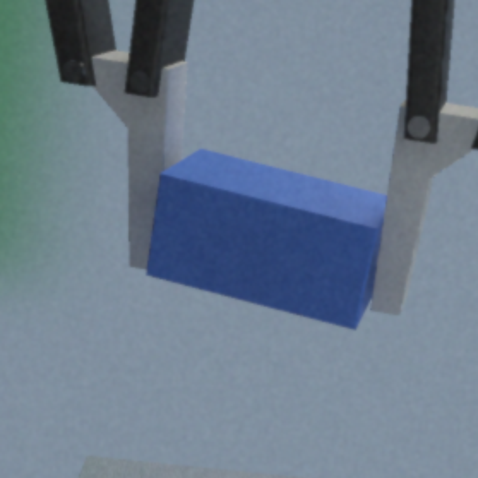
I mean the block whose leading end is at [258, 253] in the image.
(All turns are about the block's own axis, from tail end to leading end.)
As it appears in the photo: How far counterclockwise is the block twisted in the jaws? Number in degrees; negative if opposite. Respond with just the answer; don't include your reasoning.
-5

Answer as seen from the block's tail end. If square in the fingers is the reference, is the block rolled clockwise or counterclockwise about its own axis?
Counterclockwise

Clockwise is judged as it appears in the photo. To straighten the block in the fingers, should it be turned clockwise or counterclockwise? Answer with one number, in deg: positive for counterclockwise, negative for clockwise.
5

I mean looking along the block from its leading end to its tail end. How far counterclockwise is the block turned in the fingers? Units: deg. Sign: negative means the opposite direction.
-5
